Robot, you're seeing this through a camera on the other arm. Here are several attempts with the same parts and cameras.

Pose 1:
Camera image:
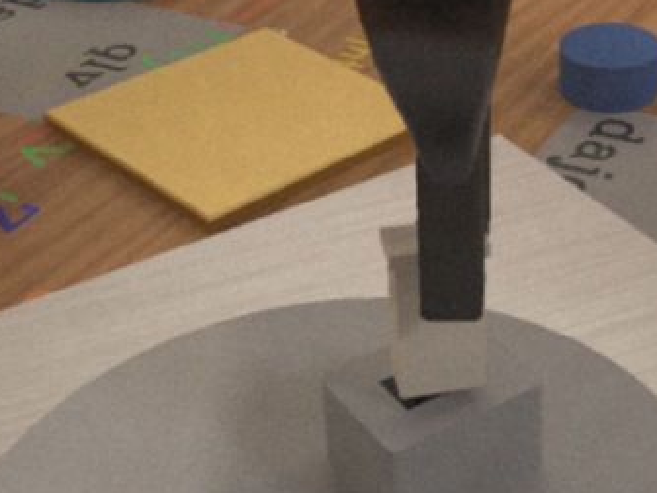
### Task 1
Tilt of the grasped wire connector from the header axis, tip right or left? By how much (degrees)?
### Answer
1 degree left
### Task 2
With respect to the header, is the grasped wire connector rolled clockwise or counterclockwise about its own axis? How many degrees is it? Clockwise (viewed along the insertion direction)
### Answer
21 degrees clockwise
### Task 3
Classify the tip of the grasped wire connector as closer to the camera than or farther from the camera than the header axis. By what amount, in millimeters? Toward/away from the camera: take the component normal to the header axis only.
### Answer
2.0 mm closer
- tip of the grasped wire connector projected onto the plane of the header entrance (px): (439, 387)

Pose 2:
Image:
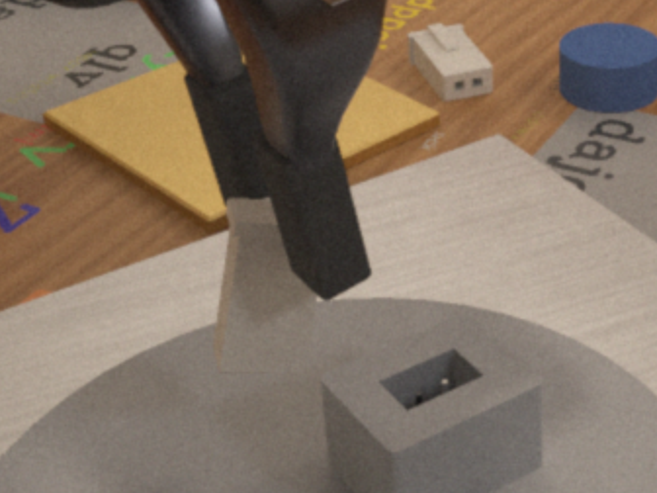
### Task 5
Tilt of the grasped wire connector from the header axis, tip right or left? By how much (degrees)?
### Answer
13 degrees left
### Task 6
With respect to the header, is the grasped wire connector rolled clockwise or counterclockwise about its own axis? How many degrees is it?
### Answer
18 degrees clockwise
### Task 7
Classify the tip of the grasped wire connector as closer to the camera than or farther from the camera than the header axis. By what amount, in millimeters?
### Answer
5.6 mm farther
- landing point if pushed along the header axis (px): (259, 371)

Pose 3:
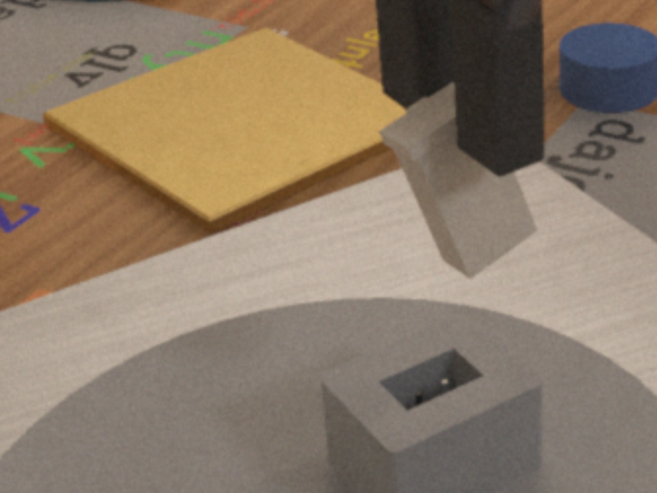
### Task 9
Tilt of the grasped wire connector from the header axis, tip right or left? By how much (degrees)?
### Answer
17 degrees right
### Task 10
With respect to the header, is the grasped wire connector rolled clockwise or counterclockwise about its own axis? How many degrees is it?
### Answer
0 degrees
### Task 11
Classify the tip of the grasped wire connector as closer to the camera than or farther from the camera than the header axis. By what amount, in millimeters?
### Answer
5.1 mm farther
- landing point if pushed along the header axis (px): (493, 352)

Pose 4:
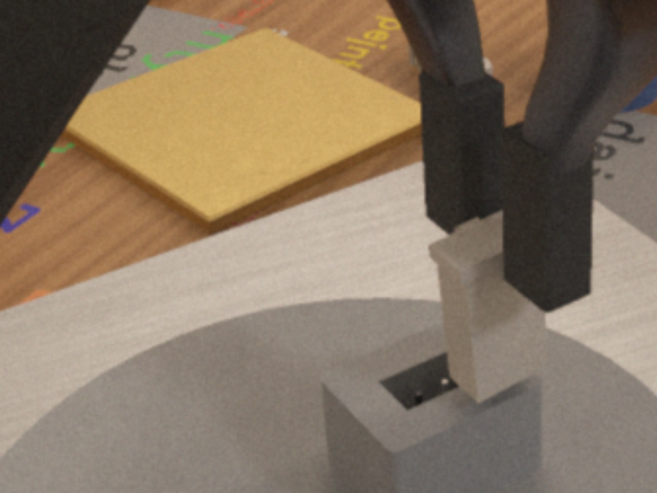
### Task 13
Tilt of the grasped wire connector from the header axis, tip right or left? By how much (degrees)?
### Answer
3 degrees right
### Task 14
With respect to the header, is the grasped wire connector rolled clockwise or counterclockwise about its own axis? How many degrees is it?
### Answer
0 degrees
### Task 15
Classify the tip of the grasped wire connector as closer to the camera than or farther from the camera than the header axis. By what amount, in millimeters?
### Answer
2.3 mm closer
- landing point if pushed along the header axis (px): (499, 386)

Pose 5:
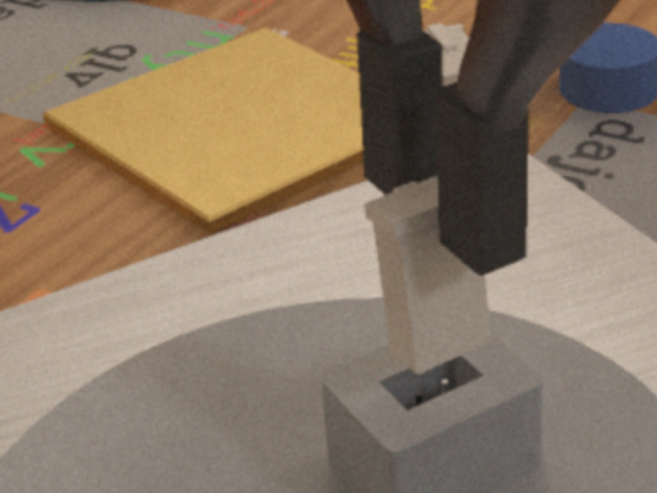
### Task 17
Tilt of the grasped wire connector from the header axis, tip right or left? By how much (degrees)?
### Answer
4 degrees right
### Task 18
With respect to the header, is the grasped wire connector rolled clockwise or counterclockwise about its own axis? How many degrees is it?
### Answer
0 degrees
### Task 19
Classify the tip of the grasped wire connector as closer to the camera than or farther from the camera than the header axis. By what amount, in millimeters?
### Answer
3.7 mm closer
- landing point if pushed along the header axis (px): (443, 395)

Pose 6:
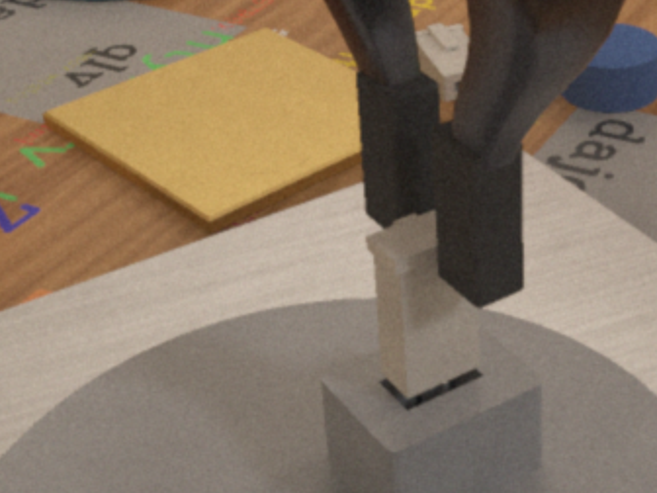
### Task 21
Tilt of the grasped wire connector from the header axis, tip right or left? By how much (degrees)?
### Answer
0 degrees
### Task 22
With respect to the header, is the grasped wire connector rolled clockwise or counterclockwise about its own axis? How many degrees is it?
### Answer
0 degrees
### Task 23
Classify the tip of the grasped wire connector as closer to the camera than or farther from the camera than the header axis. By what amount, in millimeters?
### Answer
0.0 mm
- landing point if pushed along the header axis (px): (431, 378)

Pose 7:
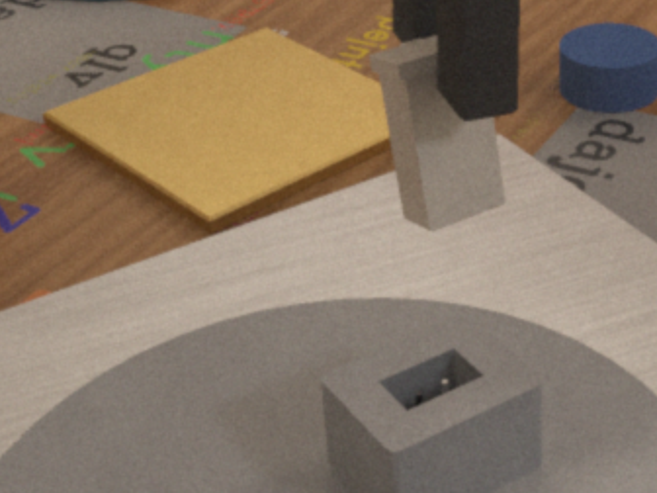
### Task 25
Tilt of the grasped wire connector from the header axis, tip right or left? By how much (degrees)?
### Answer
6 degrees right
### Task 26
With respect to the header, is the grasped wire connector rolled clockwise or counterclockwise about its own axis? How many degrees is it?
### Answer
1 degree clockwise
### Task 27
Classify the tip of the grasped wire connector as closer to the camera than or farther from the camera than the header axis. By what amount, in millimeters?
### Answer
2.5 mm farther
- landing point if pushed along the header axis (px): (460, 365)

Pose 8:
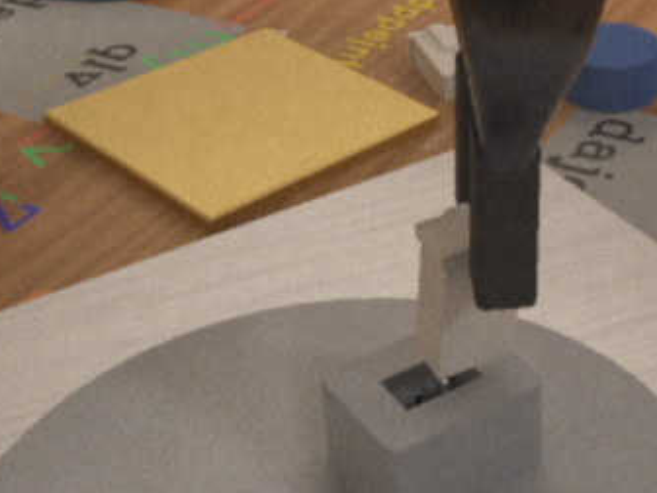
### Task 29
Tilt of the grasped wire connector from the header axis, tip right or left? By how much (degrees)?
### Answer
4 degrees left
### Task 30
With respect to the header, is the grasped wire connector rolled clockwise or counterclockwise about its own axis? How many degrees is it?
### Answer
4 degrees clockwise
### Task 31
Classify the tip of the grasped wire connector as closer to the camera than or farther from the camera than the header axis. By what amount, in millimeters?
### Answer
1.1 mm farther
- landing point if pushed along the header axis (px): (465, 371)
